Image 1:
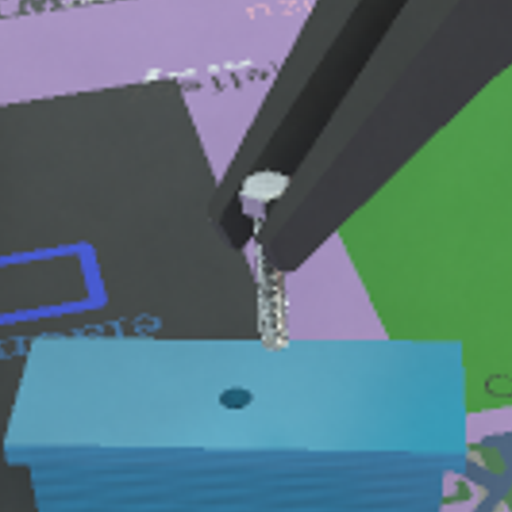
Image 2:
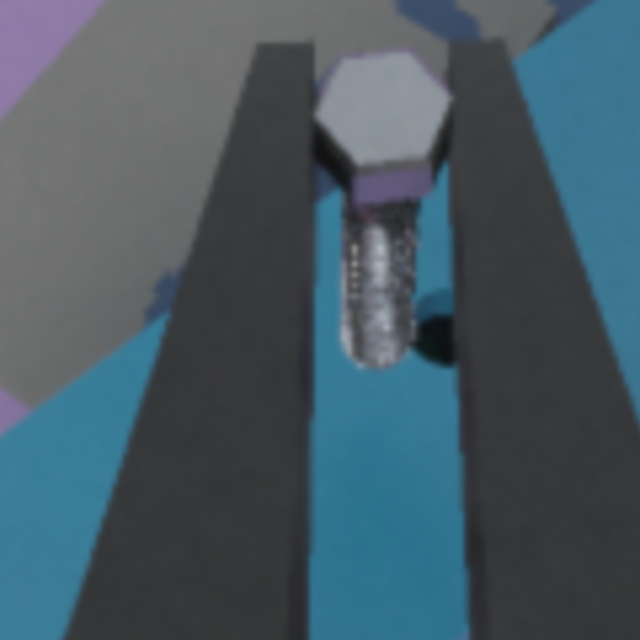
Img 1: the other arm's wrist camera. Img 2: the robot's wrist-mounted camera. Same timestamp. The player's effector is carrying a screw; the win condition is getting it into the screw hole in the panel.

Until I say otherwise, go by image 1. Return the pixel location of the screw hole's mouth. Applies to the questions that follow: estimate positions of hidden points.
(235, 398)

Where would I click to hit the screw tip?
(274, 343)

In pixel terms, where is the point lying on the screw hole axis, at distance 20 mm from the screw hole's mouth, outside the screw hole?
(231, 312)

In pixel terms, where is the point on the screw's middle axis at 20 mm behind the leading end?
(269, 251)

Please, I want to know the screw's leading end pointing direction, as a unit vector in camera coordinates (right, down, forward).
[0.11, 0.69, 0.72]

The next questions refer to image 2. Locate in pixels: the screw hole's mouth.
(446, 327)

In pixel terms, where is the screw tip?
(377, 337)

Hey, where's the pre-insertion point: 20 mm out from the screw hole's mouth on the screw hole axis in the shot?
(452, 216)

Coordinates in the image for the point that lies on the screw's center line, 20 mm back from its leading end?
(380, 210)

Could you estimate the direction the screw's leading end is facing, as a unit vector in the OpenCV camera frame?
[-0.02, 0.59, 0.81]

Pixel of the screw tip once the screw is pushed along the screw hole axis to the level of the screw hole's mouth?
(378, 400)

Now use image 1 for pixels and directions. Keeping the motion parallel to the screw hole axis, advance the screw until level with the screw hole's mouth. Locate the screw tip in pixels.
(276, 394)

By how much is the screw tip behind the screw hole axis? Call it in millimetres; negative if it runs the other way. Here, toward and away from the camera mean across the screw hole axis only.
0.5

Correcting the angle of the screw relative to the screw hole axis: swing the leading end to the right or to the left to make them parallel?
left

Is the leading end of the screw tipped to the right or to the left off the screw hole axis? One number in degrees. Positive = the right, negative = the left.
2

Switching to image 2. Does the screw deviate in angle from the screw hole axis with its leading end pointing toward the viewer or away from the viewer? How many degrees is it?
1 degree toward
